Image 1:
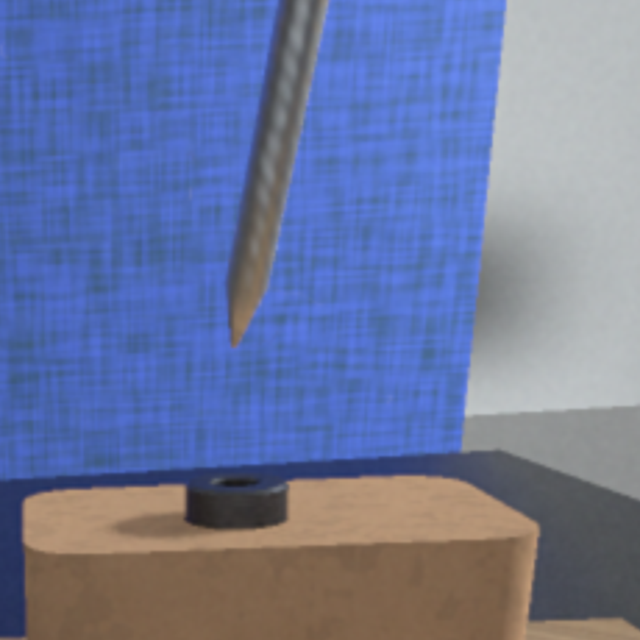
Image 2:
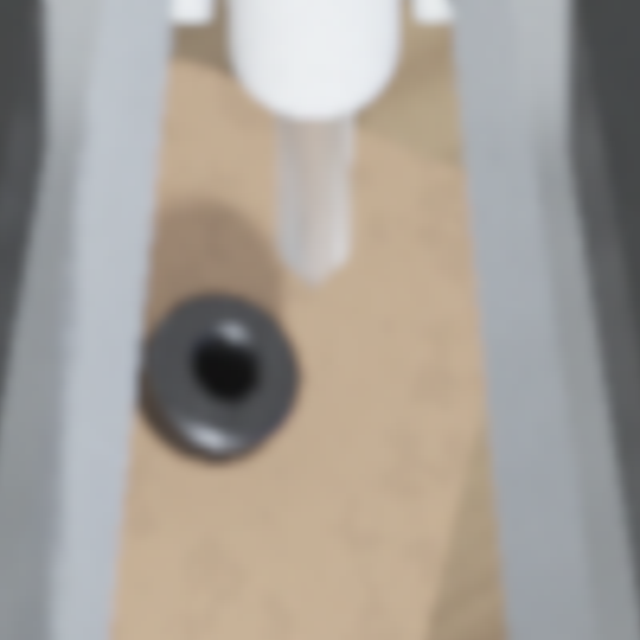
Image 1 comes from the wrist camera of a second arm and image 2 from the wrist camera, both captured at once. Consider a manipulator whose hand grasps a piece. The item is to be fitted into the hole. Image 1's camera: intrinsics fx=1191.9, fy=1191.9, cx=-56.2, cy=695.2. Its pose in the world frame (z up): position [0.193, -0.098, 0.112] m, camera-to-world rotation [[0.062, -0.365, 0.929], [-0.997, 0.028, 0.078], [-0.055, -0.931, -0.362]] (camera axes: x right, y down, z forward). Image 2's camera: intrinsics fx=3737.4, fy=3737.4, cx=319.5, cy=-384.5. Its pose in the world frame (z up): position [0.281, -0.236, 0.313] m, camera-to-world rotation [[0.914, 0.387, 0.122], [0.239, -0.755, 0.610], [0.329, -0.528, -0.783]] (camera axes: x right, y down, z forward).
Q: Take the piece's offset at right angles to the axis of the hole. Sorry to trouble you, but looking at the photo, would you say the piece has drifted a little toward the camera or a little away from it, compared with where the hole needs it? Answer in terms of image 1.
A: away
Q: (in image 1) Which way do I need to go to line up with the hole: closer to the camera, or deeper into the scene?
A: Closer to the camera.
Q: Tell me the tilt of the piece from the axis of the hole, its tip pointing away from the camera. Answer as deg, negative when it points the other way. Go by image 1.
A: +17
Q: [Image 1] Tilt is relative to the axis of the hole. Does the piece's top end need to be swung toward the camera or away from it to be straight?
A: The top end needs to be swung away from the camera.
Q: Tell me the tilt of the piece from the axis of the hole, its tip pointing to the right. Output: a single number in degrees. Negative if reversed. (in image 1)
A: -9
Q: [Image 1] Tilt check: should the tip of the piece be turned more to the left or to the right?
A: right
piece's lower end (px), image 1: [233, 346]
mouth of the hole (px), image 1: [236, 481]
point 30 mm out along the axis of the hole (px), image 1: [246, 187]
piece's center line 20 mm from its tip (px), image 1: [273, 148]
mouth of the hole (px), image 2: [227, 365]
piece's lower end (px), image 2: [314, 283]
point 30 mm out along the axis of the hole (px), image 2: [377, 185]
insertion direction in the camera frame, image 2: [-0.33, 0.53, 0.78]
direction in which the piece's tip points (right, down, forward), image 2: [0.00, 0.54, 0.84]
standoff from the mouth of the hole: 14.3 mm
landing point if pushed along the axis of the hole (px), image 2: [245, 364]
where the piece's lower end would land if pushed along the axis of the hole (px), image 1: [229, 479]
